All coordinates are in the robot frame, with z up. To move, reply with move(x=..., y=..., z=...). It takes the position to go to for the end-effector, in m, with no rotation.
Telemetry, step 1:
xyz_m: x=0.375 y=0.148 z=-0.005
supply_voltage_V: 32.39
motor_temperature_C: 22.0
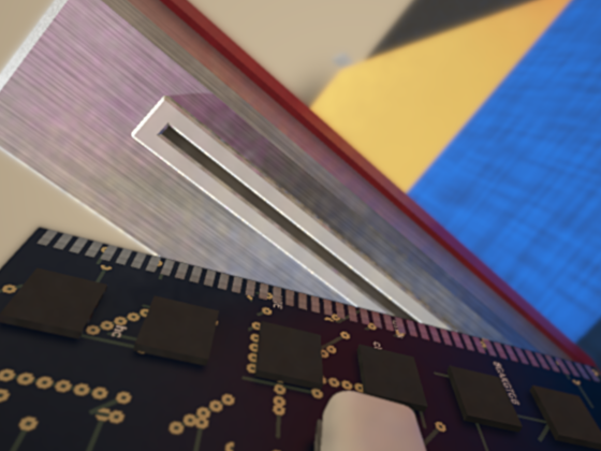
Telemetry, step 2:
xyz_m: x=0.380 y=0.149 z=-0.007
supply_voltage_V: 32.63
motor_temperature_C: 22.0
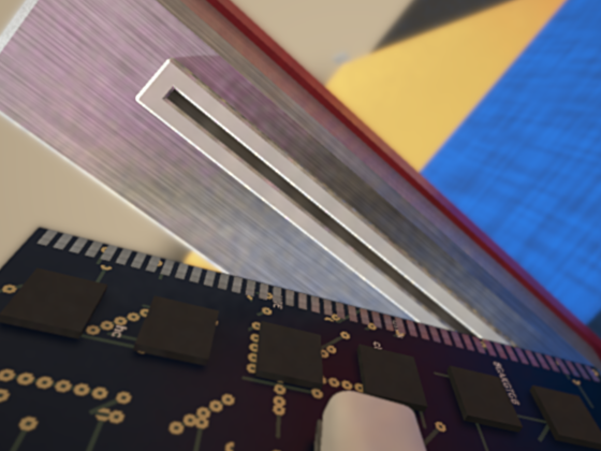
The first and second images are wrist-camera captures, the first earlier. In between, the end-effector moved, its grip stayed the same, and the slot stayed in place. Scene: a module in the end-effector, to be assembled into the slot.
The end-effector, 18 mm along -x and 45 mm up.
move(x=0.362, y=0.149, z=0.038)
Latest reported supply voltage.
32.63 V
